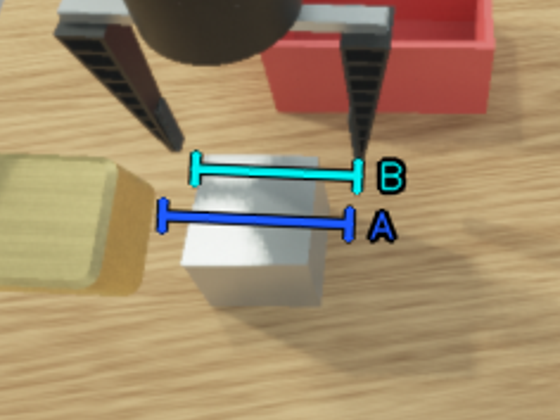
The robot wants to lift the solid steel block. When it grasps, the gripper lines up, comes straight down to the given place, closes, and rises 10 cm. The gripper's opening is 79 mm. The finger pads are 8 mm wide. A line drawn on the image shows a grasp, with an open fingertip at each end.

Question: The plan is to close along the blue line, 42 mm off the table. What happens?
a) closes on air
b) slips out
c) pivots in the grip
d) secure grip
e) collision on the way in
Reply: d
